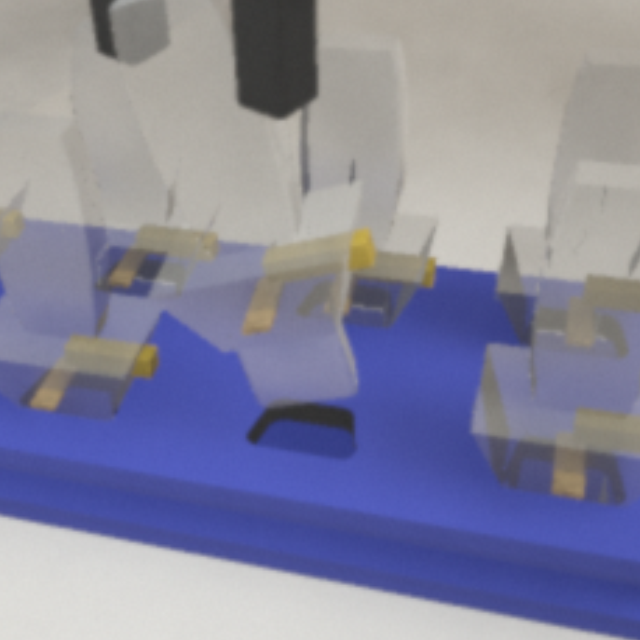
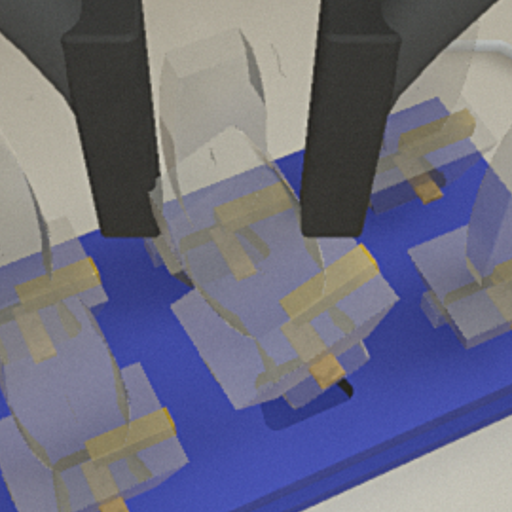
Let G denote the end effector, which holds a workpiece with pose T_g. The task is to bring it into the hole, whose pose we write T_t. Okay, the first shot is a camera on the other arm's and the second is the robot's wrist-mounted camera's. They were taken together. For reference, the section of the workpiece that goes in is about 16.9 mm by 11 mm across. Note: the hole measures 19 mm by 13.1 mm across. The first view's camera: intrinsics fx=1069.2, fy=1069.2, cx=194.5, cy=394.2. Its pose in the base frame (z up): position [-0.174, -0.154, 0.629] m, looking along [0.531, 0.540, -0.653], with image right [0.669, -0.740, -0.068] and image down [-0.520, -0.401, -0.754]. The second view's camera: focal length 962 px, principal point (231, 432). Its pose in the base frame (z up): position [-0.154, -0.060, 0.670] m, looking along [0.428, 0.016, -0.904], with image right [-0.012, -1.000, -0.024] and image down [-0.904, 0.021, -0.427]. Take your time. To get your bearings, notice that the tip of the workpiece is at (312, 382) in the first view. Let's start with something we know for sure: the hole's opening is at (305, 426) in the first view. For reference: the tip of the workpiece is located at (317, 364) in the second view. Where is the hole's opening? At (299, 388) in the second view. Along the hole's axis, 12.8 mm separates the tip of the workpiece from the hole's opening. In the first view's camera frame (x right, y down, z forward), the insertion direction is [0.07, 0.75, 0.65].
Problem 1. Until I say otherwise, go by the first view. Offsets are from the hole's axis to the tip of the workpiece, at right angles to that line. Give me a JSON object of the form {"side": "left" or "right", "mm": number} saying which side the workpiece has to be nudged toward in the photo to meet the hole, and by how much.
{"side": "left", "mm": 1}

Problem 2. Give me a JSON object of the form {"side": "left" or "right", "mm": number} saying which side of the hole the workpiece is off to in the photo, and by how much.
{"side": "right", "mm": 1}

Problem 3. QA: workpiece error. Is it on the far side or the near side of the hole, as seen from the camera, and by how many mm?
Near side, 3 mm

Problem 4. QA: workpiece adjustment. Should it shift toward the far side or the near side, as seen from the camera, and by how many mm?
Far side, 3 mm

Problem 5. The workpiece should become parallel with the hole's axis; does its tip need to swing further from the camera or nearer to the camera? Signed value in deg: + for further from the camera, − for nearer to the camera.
4

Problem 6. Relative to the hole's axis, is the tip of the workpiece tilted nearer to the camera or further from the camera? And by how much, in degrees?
Nearer, 4°

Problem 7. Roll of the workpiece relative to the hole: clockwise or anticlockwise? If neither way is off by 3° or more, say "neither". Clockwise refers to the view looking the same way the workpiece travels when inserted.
Anticlockwise

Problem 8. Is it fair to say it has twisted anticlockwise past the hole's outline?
Yes
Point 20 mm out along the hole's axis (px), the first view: (305, 335)
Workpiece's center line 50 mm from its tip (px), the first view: (205, 105)
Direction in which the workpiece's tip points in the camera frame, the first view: [0.36, 0.76, 0.55]
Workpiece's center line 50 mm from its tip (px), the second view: (240, 237)
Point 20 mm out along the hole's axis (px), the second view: (304, 335)
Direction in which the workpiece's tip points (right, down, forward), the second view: [0.29, 0.28, 0.91]
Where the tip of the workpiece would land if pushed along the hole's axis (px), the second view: (314, 395)
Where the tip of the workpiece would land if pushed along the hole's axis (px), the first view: (312, 439)

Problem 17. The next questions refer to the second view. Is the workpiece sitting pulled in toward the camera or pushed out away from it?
Pulled in toward the camera, 1 mm.

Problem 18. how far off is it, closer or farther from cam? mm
closer, 1 mm
